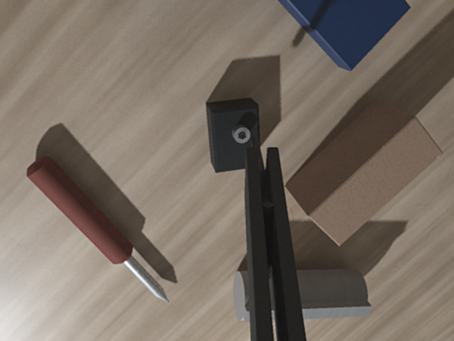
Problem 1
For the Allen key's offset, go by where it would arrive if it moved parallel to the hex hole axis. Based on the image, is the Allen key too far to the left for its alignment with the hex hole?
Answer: No
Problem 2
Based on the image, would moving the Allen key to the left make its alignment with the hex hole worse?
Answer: No
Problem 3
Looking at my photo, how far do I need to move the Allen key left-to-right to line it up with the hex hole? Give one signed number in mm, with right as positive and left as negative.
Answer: -3.6 mm
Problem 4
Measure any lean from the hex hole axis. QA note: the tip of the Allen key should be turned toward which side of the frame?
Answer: Left
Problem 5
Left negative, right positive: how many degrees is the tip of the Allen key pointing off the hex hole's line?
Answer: 11°
